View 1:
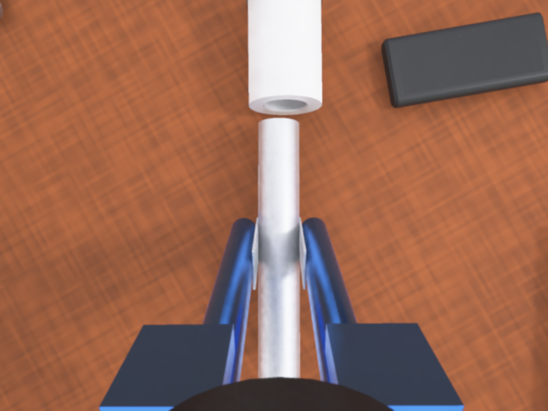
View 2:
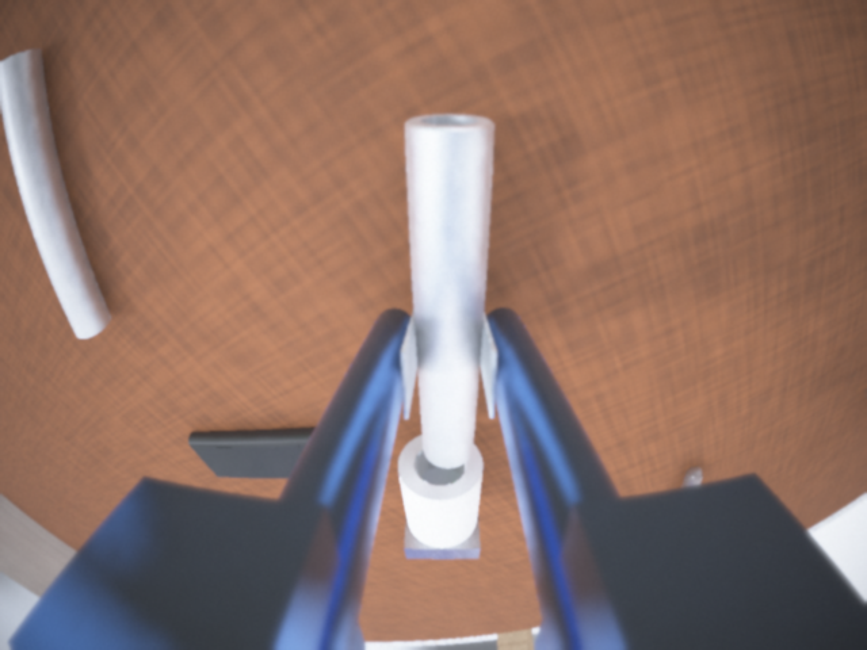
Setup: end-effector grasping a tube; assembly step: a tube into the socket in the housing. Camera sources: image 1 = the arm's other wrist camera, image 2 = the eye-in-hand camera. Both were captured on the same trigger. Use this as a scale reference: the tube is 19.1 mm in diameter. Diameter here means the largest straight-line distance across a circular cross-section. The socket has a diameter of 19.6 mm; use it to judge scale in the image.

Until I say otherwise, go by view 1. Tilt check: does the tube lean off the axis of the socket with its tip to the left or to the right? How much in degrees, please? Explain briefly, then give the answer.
Tip at (278, 123)
50 mm back along its center line: (278, 230)
If it were straight, that would be at (279, 229)
The difference has a component of 0.9 px to the left
At about 2.14 px/mm, that's 0.9 / 2.14 = 0.4 mm
Its rear end leans asin(0.4 / 50) = 0° that way
So: 0°
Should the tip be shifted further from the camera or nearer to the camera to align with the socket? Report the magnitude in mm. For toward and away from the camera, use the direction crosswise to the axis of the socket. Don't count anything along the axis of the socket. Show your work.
View 1: tip at (278, 123), socket at (285, 105)
View 2: tip at (448, 447), socket at (440, 463)
Let g be the gap along the axis, d the offset away from view 1's camera, and s the offset to the right in view 1
s ≈ -3.2 mm
In view 1 it looks 8.1 mm out along the axis: 0.96 g + 0.26 d = 8.1
In view 2 it looks 6.4 mm out along the axis: 0.56 g + 0.83 d + 0.02 s = 6.4
Solving: g = 7.7 mm, d = 2.6 mm
So: Nearer, 2.6 mm
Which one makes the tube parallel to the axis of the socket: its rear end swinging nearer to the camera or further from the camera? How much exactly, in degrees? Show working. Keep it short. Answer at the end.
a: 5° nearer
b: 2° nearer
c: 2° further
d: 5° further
If it were straight, the tube would be seen about 77° from end-on
It's seen about 75° from end-on
Its rear end leans 77 - 75 = 2° nearer to the camera, so its tip points further from the camera
So: c
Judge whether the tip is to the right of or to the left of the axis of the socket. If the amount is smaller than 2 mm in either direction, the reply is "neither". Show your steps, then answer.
Tip at (278, 123), socket at (285, 105)
Gap along the axis ≈ 7.7 mm
Pushed straight in, it lands at (278, 107)
Its miss has a component of 6.8 px to the left
Scale that way ≈ 2.14 px/mm
Offset = 6.8 / 2.14 = 3.2 mm
So: Left
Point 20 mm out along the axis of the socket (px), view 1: (285, 148)
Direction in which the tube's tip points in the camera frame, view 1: [0.00, -1.00, 0.05]
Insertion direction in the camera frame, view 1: [-0.01, -1.00, 0.02]
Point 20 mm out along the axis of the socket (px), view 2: (439, 433)
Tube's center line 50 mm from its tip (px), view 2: (448, 353)
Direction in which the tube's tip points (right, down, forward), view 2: [0.00, 0.78, 0.63]
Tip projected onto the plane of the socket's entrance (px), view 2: (448, 458)
